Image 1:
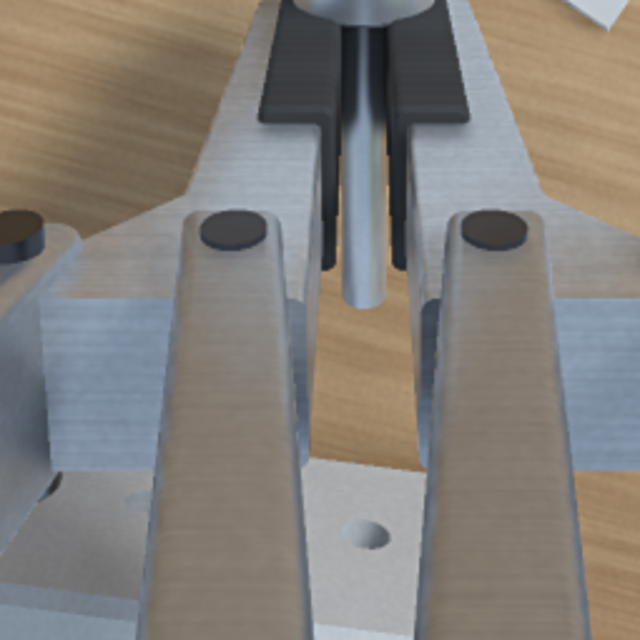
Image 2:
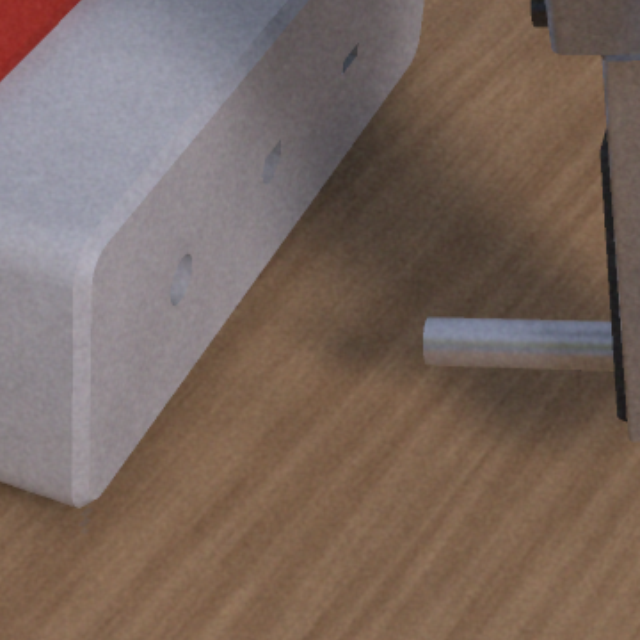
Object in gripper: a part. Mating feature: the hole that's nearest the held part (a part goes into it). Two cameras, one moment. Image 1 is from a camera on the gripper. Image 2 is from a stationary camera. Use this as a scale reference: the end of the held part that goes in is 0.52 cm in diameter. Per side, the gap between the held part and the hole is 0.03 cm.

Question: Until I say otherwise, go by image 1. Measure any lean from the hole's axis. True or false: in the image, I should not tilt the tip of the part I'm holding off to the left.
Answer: False
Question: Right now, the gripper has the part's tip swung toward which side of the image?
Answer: Right
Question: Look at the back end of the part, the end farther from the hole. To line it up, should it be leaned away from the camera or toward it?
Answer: Away
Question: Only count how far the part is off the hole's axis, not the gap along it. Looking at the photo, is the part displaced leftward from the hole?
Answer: Yes
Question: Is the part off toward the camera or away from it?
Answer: away
